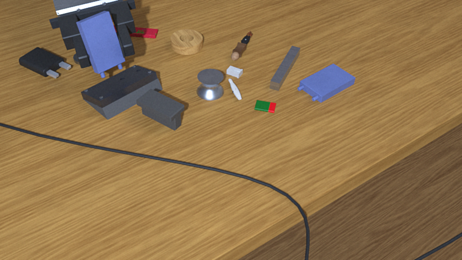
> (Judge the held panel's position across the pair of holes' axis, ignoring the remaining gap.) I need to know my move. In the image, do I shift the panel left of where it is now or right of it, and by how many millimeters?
Right of it, 21.1 mm
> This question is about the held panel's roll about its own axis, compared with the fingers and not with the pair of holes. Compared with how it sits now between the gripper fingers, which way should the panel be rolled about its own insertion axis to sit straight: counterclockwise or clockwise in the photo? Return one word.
clockwise
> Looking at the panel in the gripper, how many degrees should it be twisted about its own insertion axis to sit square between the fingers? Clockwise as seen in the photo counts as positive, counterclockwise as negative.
24.8°
